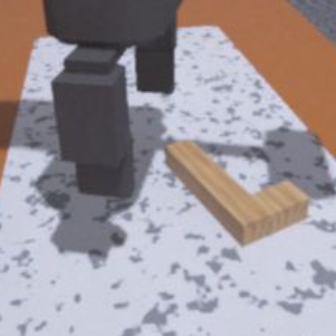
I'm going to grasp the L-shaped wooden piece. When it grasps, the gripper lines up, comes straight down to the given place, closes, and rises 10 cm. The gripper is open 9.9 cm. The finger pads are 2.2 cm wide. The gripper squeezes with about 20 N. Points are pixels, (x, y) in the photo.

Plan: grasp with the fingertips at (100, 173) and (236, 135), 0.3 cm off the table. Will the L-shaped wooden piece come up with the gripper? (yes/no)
yes
